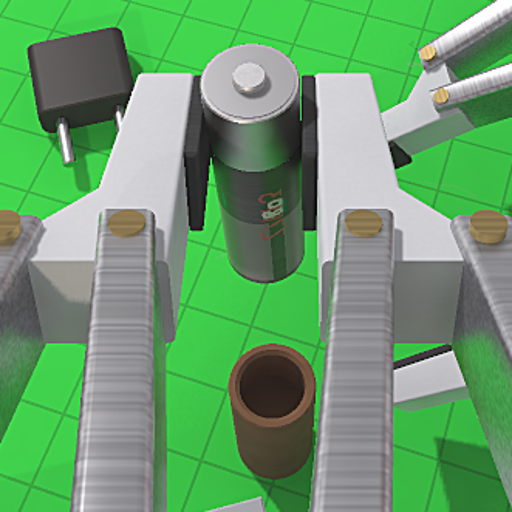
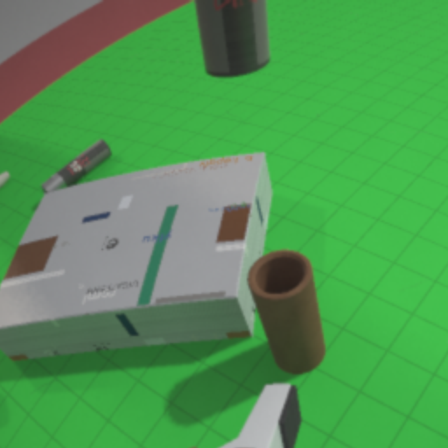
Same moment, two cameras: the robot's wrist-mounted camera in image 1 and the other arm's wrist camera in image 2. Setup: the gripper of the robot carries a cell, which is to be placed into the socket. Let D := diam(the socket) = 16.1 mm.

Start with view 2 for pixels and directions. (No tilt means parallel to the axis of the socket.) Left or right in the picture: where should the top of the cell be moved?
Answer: Left

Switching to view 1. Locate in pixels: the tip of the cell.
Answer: (266, 249)

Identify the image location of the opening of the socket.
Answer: (272, 384)

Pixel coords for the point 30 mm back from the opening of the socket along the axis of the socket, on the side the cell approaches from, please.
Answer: (270, 339)

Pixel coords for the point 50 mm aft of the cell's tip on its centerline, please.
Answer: (249, 80)

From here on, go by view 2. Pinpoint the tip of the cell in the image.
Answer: (237, 65)

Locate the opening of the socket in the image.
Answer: (279, 272)

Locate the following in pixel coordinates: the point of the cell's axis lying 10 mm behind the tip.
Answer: (233, 25)

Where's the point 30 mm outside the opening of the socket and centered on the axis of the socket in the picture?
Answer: (262, 203)

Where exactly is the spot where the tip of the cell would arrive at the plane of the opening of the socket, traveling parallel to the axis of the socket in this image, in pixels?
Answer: (281, 273)

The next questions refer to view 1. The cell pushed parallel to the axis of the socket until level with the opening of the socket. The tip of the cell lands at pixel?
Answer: (271, 381)
